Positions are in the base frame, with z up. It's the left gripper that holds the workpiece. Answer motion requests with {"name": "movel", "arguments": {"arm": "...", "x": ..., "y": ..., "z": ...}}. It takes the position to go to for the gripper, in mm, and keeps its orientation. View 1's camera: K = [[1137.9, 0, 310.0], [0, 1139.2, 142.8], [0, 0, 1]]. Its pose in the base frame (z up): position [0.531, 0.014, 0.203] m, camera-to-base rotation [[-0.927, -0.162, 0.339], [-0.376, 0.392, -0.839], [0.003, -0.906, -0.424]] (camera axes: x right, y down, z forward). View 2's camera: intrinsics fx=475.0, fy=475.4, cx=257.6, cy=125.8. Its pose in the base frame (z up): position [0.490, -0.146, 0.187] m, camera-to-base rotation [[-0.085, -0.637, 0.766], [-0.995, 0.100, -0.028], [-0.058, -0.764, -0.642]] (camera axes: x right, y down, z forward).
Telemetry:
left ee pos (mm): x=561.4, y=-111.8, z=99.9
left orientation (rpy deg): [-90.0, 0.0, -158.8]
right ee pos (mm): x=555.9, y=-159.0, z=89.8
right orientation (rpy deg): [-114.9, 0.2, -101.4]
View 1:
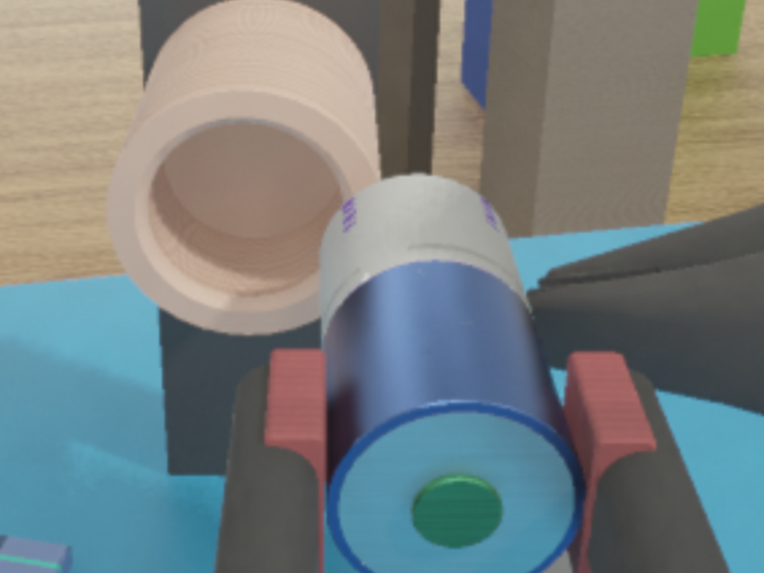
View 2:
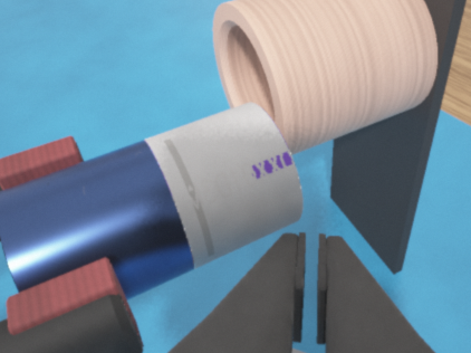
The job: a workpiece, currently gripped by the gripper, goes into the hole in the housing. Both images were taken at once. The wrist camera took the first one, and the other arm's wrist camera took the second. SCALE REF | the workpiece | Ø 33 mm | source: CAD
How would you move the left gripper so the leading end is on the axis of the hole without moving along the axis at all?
{"name": "movel", "arguments": {"arm": "left", "x": 589.2, "y": -101.0, "z": 103.6}}

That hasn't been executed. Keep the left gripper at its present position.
{"name": "movel", "arguments": {"arm": "left", "x": 561.4, "y": -111.8, "z": 99.9}}
